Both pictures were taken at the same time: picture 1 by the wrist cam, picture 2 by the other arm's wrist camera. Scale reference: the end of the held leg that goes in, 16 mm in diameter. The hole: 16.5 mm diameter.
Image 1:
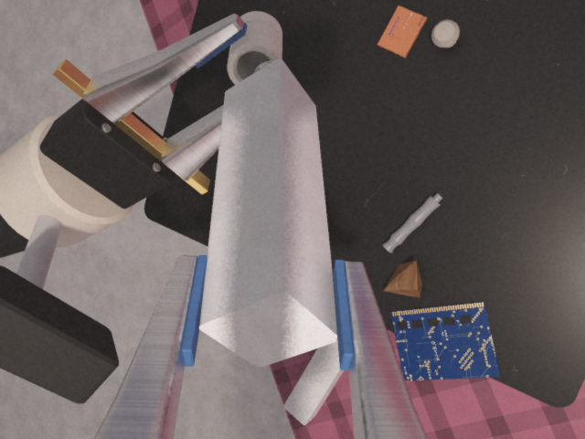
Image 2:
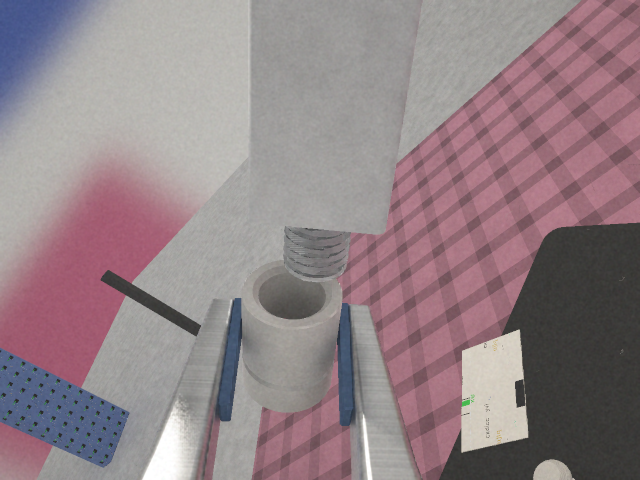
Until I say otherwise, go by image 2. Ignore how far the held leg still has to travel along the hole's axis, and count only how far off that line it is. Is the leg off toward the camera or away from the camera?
away from the camera
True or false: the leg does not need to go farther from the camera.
True
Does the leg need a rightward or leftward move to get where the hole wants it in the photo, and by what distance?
Leftward, 5 mm
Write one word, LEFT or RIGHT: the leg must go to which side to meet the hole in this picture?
LEFT
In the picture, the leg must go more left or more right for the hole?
More left
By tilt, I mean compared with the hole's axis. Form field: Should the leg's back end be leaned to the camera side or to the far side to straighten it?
The back end should be leaned 2° to the camera side.
